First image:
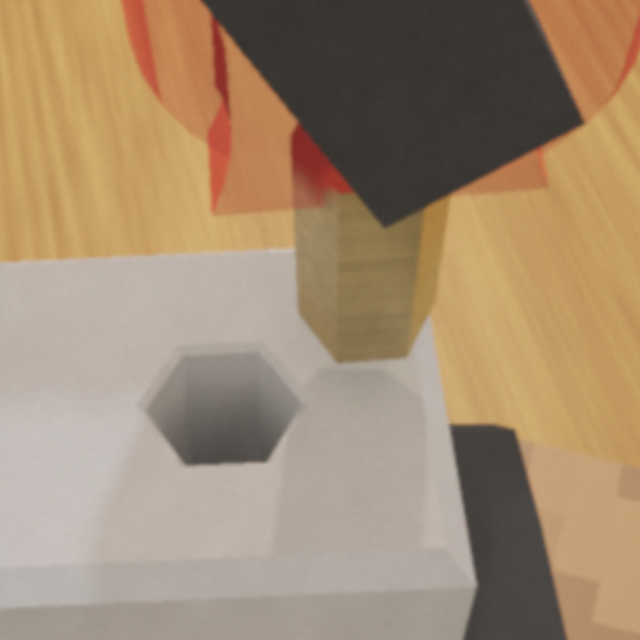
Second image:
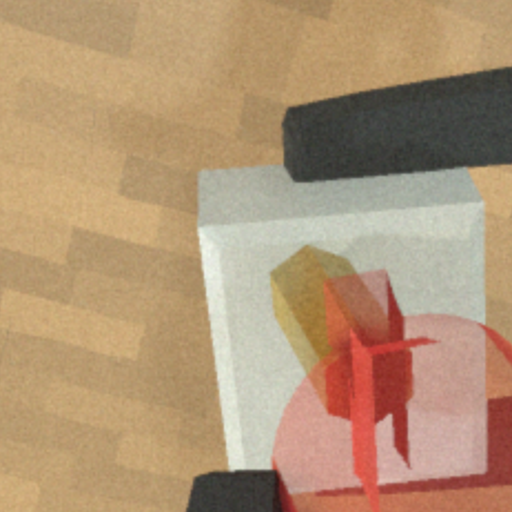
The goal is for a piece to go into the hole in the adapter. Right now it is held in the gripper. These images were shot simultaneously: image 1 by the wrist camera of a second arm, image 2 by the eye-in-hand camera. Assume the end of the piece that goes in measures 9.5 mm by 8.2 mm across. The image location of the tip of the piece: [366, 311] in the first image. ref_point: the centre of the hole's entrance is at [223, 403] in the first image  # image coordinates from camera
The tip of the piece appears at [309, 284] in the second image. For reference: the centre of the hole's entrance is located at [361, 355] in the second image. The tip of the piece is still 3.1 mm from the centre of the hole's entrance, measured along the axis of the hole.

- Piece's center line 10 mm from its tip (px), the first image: [370, 234]
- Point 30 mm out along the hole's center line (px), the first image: [207, 56]
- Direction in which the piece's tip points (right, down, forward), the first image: [0.09, 0.43, 0.90]
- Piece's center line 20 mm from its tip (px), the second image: [366, 378]
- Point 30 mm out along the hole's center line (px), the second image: [394, 504]
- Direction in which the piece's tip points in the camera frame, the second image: [-0.31, -0.53, 0.79]
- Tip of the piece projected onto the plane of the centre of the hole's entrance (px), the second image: [307, 273]
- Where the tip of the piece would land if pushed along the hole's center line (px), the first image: [363, 339]
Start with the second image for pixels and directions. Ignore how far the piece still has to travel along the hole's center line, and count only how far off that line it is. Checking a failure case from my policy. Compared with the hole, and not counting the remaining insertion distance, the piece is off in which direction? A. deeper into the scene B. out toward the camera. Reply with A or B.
B
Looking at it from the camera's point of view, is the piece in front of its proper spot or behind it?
front
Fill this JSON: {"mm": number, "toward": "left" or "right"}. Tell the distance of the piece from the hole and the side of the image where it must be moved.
{"mm": 3.9, "toward": "right"}
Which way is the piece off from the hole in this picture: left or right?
left
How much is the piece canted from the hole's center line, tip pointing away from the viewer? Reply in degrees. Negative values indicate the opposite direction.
-4
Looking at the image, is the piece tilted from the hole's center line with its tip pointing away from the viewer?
No
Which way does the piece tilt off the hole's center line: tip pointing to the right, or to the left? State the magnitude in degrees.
11 degrees left
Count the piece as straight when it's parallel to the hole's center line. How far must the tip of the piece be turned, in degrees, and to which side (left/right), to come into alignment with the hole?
11 degrees, right
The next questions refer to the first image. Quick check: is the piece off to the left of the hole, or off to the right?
It's off to the right.
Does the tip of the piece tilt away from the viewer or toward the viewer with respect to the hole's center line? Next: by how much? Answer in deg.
11 degrees away
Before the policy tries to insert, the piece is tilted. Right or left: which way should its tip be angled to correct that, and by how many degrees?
Left, 2 degrees
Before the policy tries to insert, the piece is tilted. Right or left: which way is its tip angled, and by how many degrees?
Right, 2 degrees
